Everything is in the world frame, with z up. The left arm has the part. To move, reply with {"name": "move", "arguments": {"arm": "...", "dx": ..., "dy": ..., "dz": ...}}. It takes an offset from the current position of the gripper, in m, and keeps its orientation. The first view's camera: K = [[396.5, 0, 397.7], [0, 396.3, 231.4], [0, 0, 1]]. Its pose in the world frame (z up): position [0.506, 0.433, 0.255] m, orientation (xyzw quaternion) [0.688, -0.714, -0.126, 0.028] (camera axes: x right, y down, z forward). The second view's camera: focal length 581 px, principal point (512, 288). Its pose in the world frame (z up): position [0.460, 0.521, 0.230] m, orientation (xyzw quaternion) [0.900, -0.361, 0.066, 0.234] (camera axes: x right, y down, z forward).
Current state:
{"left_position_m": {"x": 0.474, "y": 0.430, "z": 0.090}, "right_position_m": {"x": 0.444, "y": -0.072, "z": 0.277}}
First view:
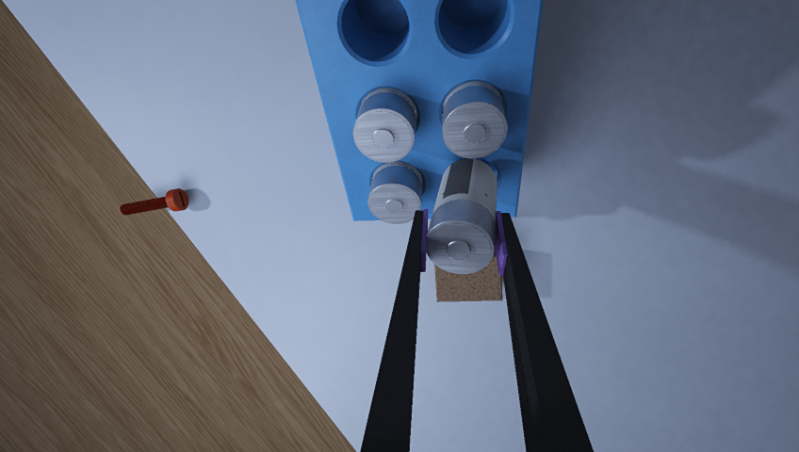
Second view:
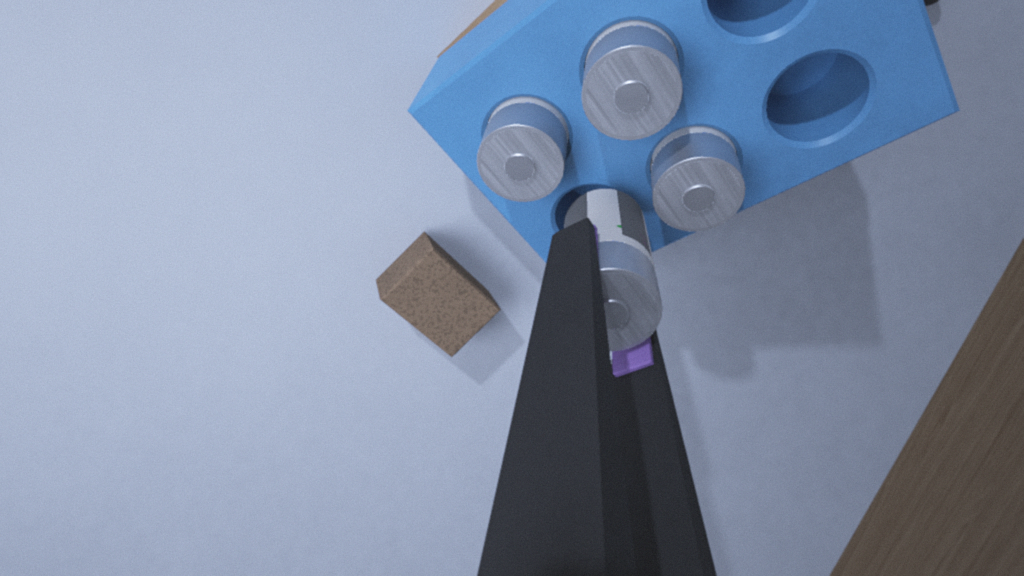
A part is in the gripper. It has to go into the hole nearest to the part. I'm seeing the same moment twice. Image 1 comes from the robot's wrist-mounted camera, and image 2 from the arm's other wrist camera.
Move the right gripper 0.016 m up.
{"name": "move", "arguments": {"arm": "right", "dx": 0.000, "dy": 0.000, "dz": 0.016}}
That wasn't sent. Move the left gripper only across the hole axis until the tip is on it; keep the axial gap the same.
{"name": "move", "arguments": {"arm": "left", "dx": -0.005, "dy": -0.002, "dz": -0.003}}
